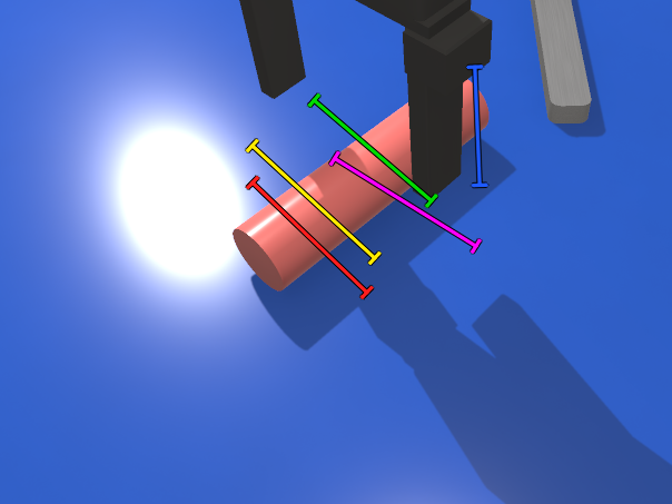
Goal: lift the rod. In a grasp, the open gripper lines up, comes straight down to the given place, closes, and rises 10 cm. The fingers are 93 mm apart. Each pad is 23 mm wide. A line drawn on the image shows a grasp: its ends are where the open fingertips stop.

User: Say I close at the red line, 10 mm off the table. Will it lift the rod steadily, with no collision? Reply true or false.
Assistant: true
